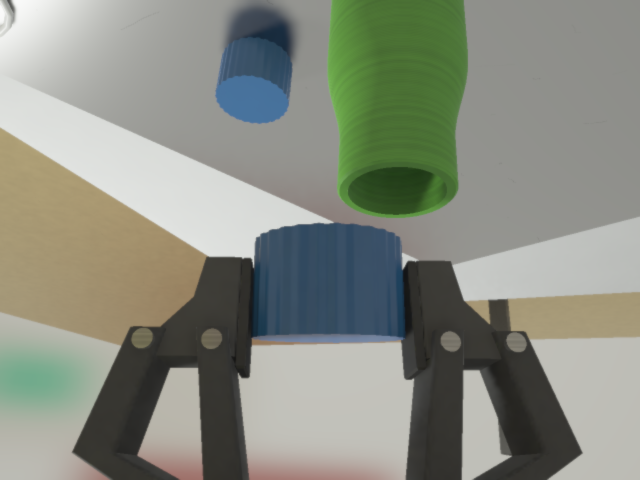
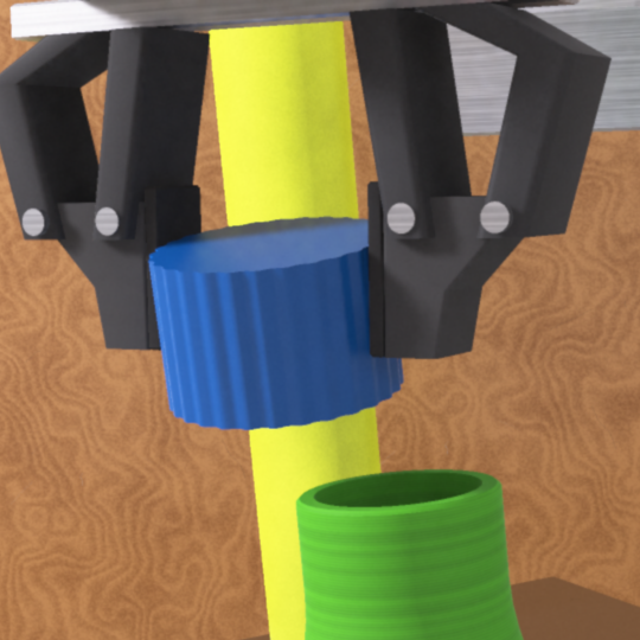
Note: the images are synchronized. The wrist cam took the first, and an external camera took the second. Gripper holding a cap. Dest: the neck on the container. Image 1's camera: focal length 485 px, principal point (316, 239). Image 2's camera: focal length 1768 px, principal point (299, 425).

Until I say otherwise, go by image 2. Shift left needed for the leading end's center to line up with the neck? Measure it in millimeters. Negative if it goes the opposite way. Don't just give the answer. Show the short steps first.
Leading end at (286, 391), neck at (397, 489)
Gap along the axis ≈ 16.3 mm
Pushed straight on, it lands at (296, 489)
Its miss has a component of 101.1 px left
Scale that way ≈ 6.16 px/mm
Offset = 101.1 / 6.16 = 16.4 mm
So: -16.4
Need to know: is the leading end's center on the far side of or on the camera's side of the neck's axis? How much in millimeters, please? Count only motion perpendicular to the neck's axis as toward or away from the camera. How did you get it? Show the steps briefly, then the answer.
Image 2: leading end at (286, 391), neck at (397, 489)
Image 1: leading end at (327, 243), neck at (396, 193)
Let g be the gap along the axis, d the offset away from image 2's camera, and s the offset to the right in image 2
s ≈ -16.4 mm
In image 2 it looks 17.4 mm out along the axis: 0.98 g + 0.19 d + 0.01 s = 17.4
In image 1 it looks 12.9 mm out along the axis: 0.88 g - 0.46 d - 0.14 s = 12.9
Solving: g = 16.3 mm, d = 8.2 mm
So: 8.2 mm to the far side
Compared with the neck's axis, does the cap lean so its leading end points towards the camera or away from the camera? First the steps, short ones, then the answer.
If it were straight, the cap would be seen about 83° from end-on
It's seen about 74° from end-on
Its back end leans 83 - 74 = 9° towards the camera, so its leading end points away from the camera
So: away
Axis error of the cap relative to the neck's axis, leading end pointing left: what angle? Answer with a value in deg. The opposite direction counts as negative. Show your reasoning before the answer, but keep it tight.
Leading end at (286, 391)
20 mm back along its center line: (272, 272)
If it were straight, that would be at (274, 269)
The difference has a component of 1.9 px left
At about 6.22 px/mm, that's 1.9 / 6.22 = 0.3 mm
Its back end leans asin(0.3 / 20) = 1° that way, so its leading end points right
So: -1
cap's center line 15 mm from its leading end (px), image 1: (327, 300)
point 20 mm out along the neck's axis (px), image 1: (396, 260)
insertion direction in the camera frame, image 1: [0.06, -0.92, 0.39]
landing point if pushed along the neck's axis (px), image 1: (330, 189)
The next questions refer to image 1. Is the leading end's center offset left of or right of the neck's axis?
left
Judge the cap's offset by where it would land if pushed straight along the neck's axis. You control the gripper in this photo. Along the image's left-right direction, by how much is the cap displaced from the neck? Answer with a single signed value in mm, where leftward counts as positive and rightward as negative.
+18.2 mm
